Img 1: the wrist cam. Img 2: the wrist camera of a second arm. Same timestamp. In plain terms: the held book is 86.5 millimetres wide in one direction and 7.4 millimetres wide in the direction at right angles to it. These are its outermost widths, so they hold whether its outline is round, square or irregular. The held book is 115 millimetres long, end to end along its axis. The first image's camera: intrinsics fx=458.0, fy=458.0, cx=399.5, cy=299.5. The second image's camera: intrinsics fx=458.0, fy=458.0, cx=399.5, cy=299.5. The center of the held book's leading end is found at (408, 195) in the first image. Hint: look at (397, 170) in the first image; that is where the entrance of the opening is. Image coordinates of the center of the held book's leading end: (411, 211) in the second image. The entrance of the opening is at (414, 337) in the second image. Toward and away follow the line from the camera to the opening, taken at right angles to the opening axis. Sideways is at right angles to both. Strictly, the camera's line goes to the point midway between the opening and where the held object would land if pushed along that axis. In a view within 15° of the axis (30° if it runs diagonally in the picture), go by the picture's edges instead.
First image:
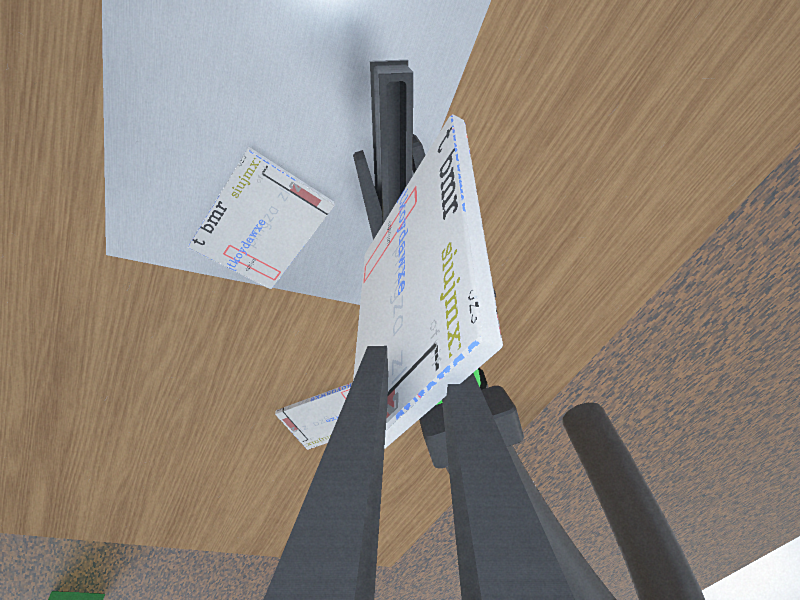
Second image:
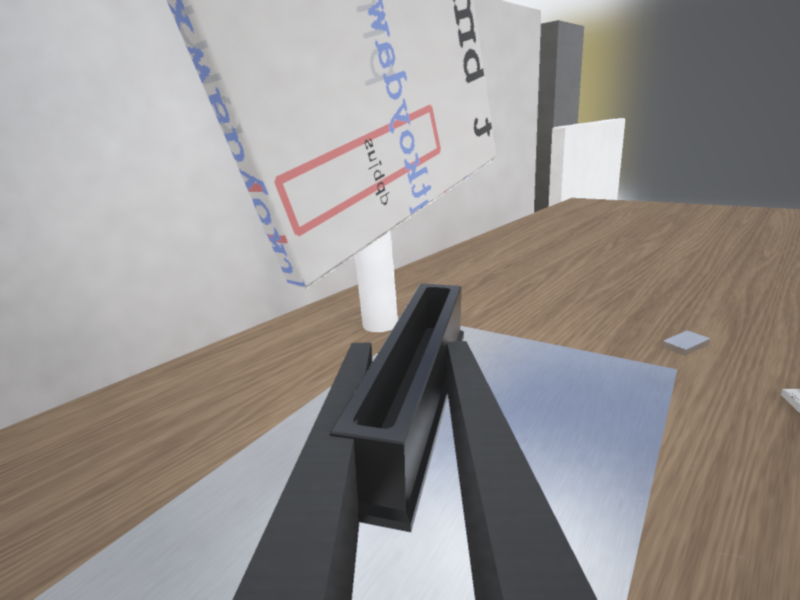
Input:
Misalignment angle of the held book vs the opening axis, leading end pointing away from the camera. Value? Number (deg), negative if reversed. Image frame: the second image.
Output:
8

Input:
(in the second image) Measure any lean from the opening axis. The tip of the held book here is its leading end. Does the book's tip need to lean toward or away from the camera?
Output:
It needs to lean toward the camera.

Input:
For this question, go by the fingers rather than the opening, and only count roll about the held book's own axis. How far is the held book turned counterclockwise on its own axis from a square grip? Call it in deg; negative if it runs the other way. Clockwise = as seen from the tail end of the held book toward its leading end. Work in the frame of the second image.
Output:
-29

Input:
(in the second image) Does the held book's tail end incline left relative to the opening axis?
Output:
Yes

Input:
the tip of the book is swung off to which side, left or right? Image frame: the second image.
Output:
right

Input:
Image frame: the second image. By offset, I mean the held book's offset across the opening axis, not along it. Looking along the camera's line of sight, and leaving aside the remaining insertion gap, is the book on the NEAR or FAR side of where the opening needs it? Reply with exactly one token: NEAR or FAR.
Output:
FAR

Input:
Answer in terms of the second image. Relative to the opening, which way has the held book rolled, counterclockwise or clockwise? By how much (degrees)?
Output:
26 deg clockwise

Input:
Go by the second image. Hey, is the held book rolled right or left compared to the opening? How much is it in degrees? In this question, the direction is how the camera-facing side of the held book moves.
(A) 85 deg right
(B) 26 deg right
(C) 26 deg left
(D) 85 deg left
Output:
C

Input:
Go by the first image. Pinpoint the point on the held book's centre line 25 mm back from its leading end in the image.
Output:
(408, 229)

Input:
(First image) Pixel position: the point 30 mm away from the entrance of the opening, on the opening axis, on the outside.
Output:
(407, 193)

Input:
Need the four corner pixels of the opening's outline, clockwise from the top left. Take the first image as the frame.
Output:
(386, 81), (406, 80), (405, 241), (389, 242)

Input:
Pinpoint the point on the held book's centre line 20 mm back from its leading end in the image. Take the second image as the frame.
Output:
(393, 140)

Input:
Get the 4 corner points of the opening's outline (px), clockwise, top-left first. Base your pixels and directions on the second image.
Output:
(426, 286), (451, 288), (392, 430), (350, 423)

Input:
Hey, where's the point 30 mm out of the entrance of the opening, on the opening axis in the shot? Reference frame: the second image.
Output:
(413, 243)

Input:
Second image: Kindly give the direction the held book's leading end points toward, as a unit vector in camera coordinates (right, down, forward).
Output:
[0.25, 0.84, 0.49]

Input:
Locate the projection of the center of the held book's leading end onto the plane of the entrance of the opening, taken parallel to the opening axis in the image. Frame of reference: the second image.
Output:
(412, 333)

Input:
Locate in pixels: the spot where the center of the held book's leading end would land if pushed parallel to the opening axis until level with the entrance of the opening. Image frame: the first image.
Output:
(394, 165)

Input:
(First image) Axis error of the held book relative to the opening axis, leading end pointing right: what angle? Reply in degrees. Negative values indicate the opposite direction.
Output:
14

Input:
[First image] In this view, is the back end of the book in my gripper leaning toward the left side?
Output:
Yes
